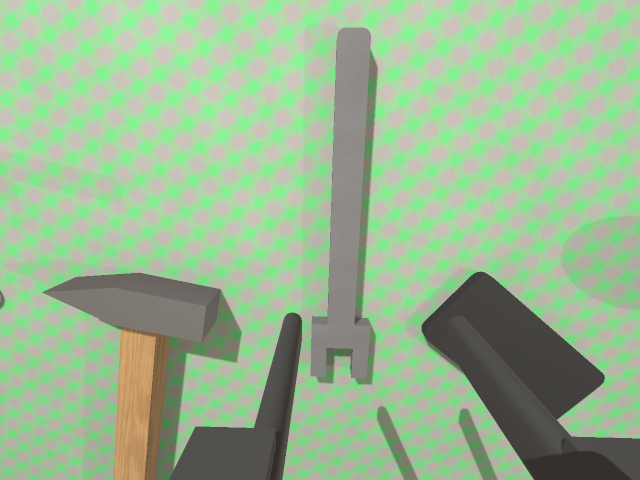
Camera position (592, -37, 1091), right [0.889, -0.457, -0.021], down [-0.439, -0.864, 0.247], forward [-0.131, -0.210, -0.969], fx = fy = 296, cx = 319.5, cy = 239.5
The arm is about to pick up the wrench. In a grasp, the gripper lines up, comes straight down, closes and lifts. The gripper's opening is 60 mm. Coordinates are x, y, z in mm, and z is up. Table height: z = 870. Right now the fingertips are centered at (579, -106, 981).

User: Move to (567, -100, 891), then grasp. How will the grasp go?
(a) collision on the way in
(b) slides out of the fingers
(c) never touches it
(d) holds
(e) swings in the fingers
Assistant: c

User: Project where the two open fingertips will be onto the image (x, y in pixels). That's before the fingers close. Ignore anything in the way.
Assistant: (293, 262) and (378, 263)

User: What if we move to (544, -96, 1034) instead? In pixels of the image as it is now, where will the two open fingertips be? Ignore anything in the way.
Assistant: (145, 467) and (382, 475)

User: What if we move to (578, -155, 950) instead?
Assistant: (346, 371) and (456, 374)
